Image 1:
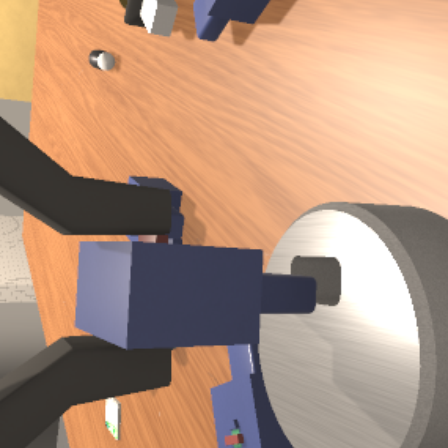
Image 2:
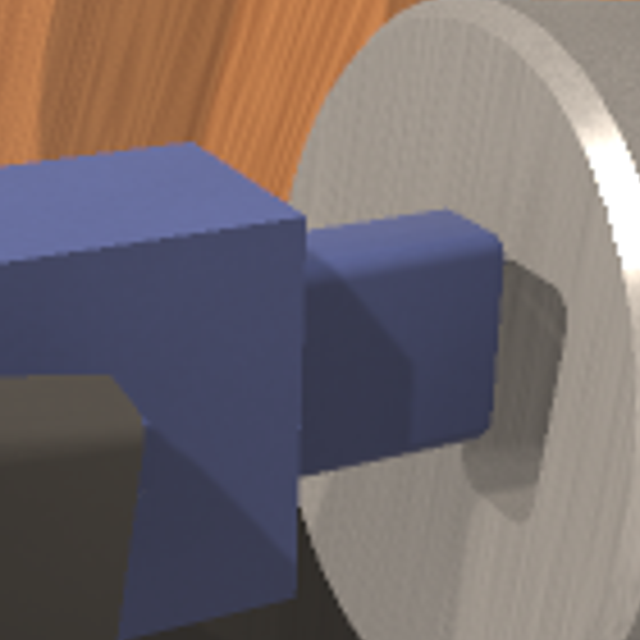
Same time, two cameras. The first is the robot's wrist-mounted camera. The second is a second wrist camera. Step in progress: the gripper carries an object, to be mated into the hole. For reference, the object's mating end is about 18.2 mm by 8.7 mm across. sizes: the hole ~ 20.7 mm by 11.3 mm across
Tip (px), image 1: (292, 292)
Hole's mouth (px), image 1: (314, 279)
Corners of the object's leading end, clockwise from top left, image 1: (272, 274), (316, 277), (315, 313), (270, 306)
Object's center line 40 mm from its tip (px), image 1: (143, 289)
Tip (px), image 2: (469, 322)
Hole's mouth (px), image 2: (511, 391)
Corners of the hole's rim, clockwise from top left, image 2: (495, 249), (573, 297), (528, 536), (457, 474)
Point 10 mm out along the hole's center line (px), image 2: (404, 399)
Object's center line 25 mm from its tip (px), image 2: (190, 375)
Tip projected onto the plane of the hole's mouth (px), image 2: (499, 321)
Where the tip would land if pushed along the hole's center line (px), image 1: (302, 292)
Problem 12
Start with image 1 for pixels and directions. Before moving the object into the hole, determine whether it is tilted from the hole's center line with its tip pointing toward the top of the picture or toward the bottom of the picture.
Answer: Down
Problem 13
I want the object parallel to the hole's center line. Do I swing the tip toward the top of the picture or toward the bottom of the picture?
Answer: Up
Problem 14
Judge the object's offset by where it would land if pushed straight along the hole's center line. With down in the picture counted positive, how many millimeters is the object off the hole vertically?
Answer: 3 mm
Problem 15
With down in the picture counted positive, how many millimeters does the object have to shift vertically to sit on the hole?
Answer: -3 mm
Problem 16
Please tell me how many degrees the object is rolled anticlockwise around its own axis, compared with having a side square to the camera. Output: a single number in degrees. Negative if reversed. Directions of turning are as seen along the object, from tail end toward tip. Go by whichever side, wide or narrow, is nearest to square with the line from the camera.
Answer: -4
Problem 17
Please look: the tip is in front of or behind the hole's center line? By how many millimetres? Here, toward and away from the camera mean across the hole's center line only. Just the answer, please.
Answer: Behind, 5 mm
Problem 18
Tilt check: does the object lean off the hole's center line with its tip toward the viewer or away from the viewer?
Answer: Away
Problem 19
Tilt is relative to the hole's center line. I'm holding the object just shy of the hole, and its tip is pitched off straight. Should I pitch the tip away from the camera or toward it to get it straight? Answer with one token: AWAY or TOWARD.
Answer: TOWARD
